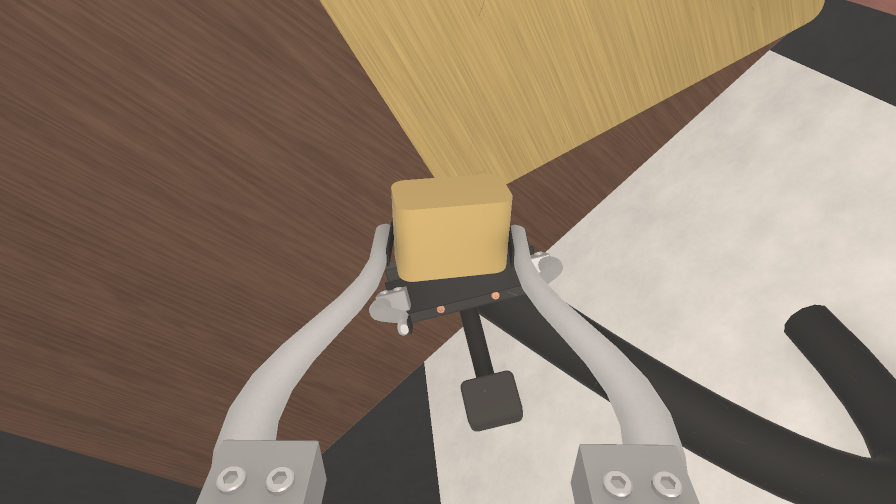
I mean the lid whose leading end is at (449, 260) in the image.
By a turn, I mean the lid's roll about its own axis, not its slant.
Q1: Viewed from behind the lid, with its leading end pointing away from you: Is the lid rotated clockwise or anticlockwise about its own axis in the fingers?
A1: anticlockwise

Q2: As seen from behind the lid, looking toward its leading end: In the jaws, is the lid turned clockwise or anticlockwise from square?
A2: anticlockwise
